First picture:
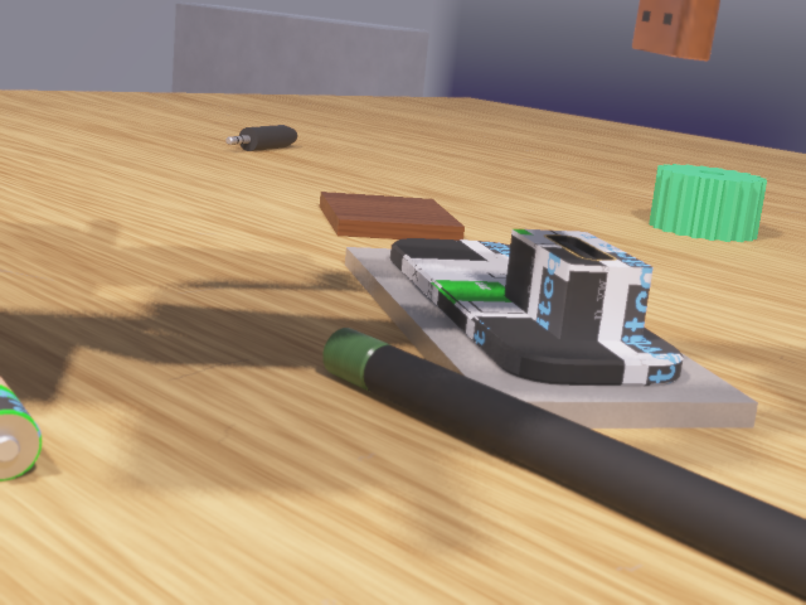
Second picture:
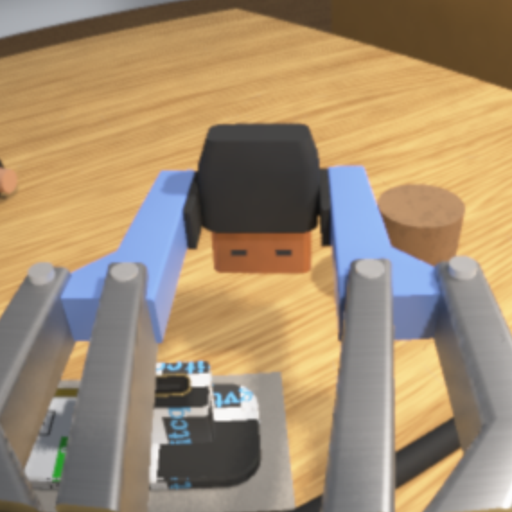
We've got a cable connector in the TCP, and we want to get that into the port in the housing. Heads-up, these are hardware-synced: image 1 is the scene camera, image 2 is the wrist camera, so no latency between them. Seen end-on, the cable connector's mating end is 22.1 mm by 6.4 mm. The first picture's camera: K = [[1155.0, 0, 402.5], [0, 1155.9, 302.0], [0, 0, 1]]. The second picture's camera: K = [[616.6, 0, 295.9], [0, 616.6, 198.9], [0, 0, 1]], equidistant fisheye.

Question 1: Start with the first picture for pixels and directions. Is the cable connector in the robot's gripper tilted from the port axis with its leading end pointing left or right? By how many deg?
1° left
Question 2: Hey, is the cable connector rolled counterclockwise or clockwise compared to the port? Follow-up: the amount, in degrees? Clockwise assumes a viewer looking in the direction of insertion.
5° clockwise
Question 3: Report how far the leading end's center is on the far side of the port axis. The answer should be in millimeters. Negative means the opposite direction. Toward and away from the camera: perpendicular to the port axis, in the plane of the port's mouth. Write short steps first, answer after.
The first picture: leading end at (668, 54), port at (578, 247)
The second picture: leading end at (262, 266), port at (148, 385)
Let g be the gap along the axis, d the offset away from the first picture's camera, and s the offset to the right in the first picture
s ≈ 11.1 mm
In the first picture it looks 33.9 mm out along the axis: 0.98 g + 0.19 d = 33.9
In the second picture it looks 31.2 mm across the axis (right is positive): -0.75 d + 0.66 s = 31.2
Solving: g = 40.8 mm, d = -31.8 mm
So: -31.8
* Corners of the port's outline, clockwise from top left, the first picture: (542, 234), (573, 236), (618, 260), (585, 259)
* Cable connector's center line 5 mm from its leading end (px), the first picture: (674, 24)
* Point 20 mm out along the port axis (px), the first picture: (592, 149)
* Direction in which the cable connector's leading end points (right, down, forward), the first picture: [-0.12, 0.96, 0.26]
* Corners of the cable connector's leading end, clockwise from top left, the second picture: (216, 258), (311, 258), (311, 274), (212, 273)
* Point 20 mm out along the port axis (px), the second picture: (135, 331)
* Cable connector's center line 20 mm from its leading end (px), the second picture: (259, 187)
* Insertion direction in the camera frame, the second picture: [0.02, 0.88, 0.48]
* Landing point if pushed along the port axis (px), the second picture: (270, 389)
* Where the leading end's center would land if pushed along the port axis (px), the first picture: (633, 288)
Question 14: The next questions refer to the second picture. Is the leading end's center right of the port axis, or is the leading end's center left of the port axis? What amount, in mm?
32.5 mm right
